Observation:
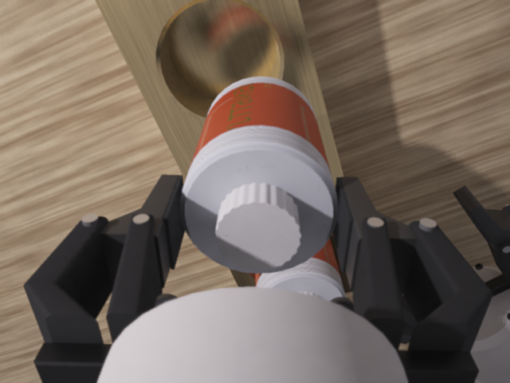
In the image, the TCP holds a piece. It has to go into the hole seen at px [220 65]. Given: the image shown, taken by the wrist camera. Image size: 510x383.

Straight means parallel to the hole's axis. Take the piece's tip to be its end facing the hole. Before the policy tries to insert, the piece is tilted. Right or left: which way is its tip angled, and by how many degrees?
Right, 3 degrees

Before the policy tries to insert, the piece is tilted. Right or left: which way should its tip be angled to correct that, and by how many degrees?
Left, 3 degrees

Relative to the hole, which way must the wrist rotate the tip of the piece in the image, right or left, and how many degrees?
Left, 3 degrees

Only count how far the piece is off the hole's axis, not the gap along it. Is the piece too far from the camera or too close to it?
Too far from the camera, by 23.8 mm.

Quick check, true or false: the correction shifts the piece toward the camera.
True

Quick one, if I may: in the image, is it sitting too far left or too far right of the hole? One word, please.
right

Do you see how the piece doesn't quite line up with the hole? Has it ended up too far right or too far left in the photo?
It's ended up too far right.
